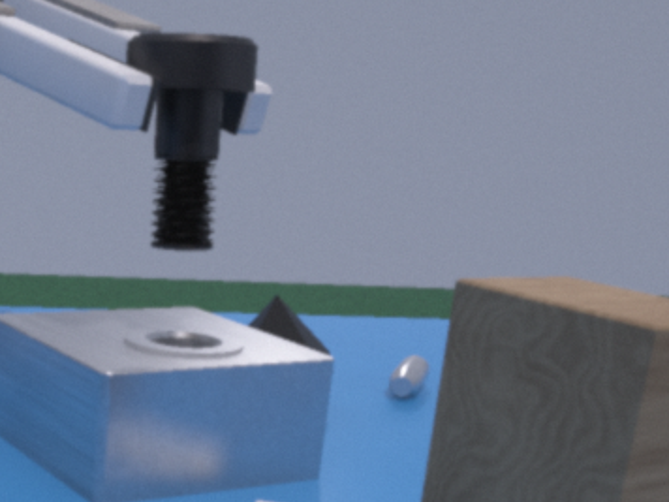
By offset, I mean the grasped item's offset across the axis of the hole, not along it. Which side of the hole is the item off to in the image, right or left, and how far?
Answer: Left, 3.1 mm
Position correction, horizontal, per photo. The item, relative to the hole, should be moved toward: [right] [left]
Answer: Right
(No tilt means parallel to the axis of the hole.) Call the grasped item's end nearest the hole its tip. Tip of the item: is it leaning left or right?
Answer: Right.
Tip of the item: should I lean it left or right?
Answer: Left.
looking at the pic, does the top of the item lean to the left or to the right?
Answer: left
